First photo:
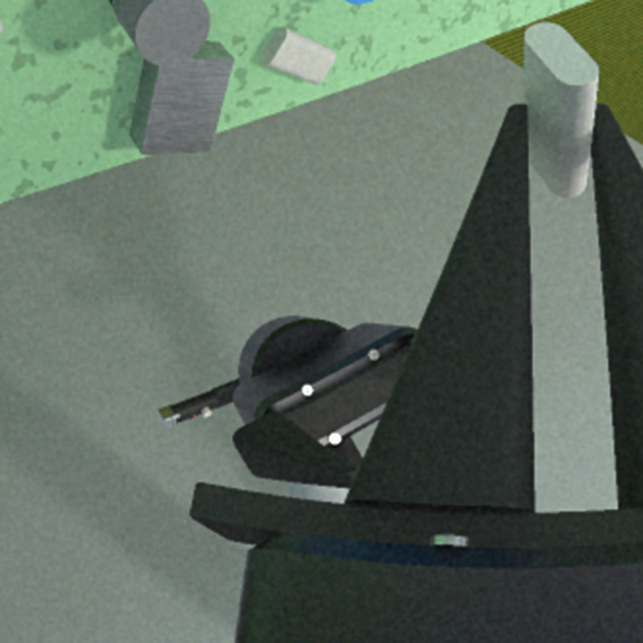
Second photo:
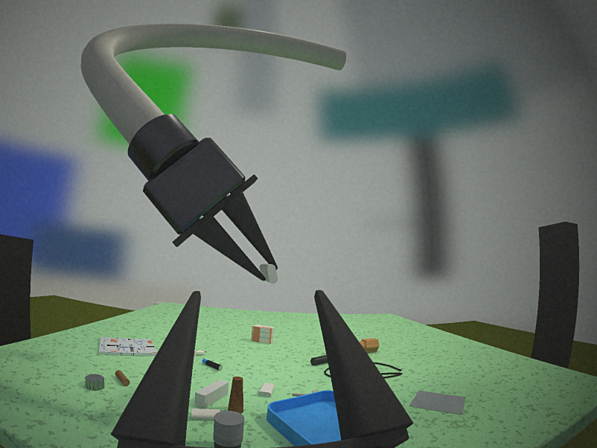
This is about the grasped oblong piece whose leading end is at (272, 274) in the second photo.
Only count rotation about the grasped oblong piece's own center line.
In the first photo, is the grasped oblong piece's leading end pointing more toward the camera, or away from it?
away
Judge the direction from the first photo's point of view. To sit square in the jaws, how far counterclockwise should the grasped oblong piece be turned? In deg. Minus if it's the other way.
-29
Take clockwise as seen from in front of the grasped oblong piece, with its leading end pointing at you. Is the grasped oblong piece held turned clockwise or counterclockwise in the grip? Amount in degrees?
clockwise, 29 deg
